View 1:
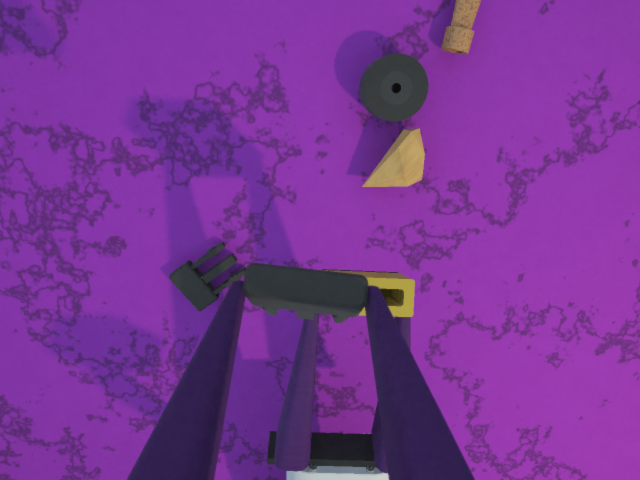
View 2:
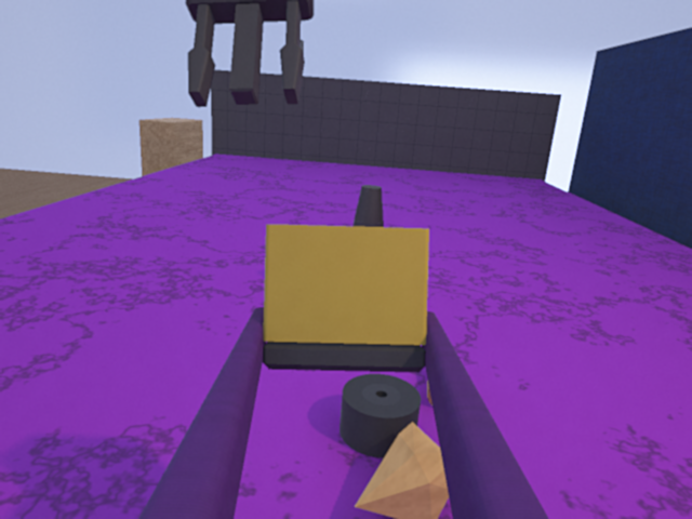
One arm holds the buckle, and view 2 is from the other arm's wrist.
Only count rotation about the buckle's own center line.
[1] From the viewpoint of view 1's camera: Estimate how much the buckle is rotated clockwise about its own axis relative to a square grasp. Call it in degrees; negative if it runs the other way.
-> 5

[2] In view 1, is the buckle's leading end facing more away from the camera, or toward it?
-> away

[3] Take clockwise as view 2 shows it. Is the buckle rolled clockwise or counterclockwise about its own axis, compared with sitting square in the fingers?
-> counterclockwise

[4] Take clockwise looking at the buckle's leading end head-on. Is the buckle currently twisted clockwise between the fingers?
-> no

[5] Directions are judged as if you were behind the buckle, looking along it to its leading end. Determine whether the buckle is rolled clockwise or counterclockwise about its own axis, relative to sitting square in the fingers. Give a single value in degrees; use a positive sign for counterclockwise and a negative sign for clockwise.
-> -5
